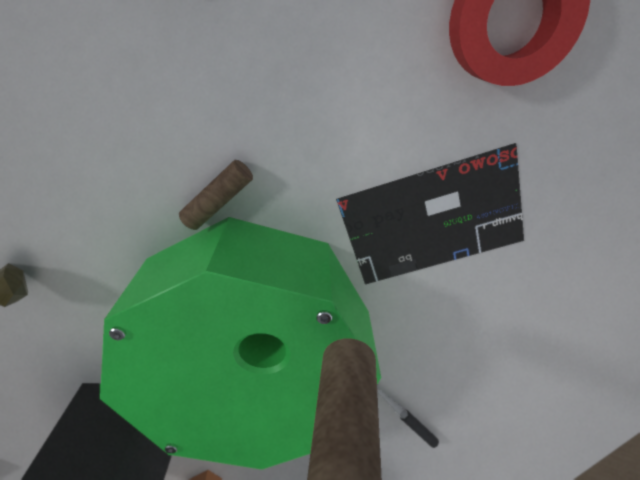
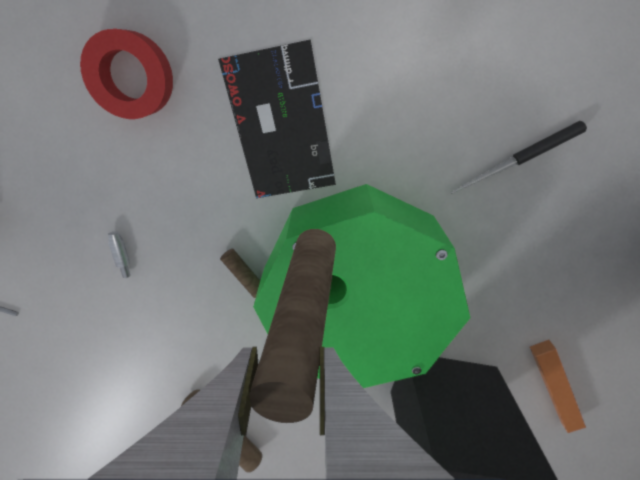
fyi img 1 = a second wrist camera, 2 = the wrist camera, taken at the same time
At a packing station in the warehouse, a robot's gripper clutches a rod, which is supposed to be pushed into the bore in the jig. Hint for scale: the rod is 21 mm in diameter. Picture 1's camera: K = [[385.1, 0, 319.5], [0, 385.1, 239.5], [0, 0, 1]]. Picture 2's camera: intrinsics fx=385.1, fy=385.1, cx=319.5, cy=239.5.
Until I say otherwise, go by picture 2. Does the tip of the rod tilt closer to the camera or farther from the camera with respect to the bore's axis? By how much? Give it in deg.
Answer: 6° closer
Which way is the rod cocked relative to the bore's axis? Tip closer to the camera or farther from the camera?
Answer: Closer
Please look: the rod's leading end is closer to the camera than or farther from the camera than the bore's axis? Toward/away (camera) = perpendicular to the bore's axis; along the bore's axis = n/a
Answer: Closer
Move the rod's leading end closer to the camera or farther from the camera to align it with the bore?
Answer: Farther
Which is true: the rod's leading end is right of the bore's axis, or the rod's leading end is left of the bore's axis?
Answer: Left
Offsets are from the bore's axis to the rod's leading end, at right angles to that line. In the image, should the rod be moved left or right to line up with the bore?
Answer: Right
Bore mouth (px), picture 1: [261, 354]
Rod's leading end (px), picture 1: [349, 359]
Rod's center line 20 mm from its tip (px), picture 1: [347, 399]
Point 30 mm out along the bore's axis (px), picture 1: [252, 413]
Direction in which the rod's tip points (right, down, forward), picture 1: [0.10, -0.42, 0.90]
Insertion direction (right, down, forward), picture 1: [-0.02, -0.49, 0.87]
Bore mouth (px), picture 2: [329, 291]
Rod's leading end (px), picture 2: [316, 246]
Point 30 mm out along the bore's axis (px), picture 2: [329, 323]
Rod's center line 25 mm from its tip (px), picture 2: [309, 275]
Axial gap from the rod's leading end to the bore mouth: 15.5 mm
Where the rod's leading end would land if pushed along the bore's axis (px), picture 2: [316, 233]
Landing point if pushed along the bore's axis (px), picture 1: [346, 332]
